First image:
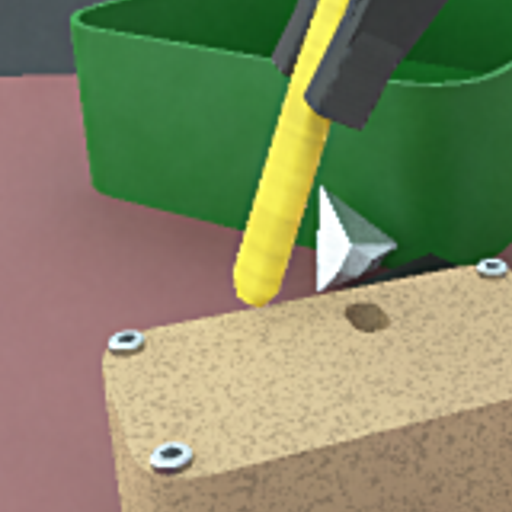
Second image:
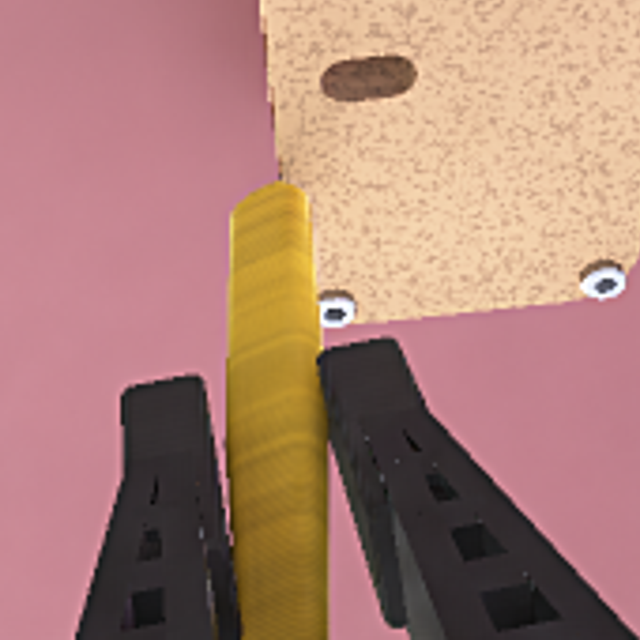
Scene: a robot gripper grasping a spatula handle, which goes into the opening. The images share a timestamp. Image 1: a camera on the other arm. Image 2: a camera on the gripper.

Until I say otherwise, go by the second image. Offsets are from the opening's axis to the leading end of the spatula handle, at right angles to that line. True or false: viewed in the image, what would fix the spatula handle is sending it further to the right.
True
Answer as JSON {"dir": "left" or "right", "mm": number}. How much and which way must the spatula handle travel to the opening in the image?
{"dir": "right", "mm": 15.5}
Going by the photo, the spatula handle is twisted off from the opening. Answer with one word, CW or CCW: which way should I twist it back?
CW
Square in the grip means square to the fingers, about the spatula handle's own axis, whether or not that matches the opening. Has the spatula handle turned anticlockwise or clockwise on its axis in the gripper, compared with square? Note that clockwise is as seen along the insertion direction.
Anticlockwise
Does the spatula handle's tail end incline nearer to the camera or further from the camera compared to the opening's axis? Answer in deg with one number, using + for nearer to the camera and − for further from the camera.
21
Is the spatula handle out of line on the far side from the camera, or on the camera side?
On the far side from the camera, 18.6 mm.
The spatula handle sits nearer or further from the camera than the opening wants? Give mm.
Further, 18.6 mm.
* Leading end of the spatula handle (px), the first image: (250, 299)
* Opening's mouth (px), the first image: (367, 316)
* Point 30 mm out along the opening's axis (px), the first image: (362, 175)
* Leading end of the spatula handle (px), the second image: (269, 197)
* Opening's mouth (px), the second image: (368, 78)
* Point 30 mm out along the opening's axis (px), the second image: (412, 279)
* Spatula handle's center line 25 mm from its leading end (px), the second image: (272, 308)
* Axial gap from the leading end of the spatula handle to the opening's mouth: 1.0 mm
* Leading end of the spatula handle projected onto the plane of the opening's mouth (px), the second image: (268, 192)
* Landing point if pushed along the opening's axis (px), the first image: (250, 304)
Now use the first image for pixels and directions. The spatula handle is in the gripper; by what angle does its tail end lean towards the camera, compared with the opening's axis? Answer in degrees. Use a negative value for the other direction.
-9
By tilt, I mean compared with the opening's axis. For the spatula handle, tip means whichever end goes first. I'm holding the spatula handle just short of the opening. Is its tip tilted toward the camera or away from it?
Toward the camera.
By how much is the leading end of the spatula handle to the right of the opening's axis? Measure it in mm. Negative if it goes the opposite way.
-22.7
